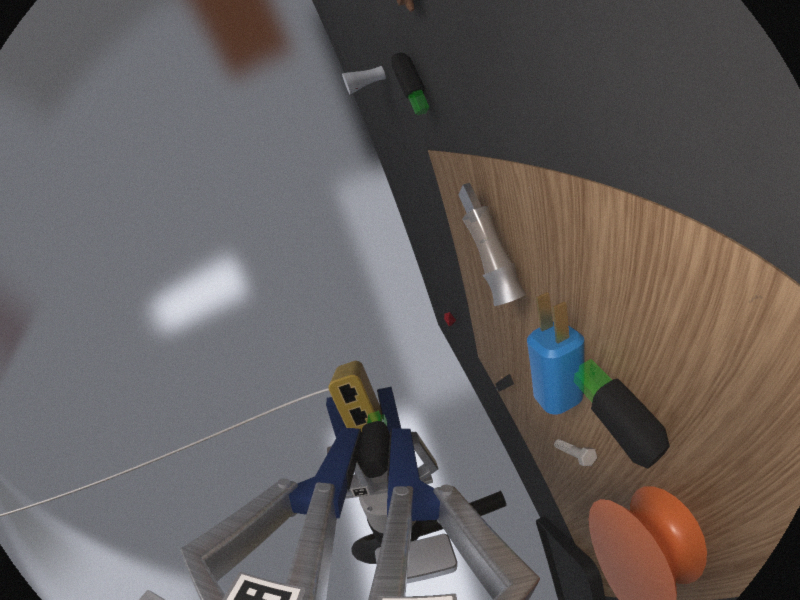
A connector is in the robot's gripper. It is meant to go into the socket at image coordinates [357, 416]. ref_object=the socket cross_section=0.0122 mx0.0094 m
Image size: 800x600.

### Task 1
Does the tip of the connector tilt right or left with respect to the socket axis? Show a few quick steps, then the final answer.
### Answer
Tip at (376, 420)
50 mm back along its center line: (373, 469)
If it were straight, that would be at (377, 470)
The difference has a component of 4.7 px left
At about 2.26 px/mm, that's 4.7 / 2.26 = 2.1 mm
Its rear end leans asin(2.1 / 50) = 2° that way, so its tip points right
=> right
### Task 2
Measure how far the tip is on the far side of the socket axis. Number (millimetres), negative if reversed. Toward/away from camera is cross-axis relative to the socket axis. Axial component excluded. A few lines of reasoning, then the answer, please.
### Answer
Tip at (376, 420), socket at (357, 416)
Gap along the axis ≈ 10.3 mm
Pushed straight in, it lands at (376, 412)
Its miss has a component of 5.3 px closer to the camera
Scale that way ≈ 1.36 px/mm
Offset = 5.3 / 1.36 = 3.9 mm
=> -3.9
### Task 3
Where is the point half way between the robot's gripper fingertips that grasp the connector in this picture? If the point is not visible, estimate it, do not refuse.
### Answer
(375, 436)
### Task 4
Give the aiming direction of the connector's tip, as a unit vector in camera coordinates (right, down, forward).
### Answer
[0.00, -0.05, 1.00]
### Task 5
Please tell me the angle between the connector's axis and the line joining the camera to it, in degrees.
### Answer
28
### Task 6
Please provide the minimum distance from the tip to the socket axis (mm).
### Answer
12.4
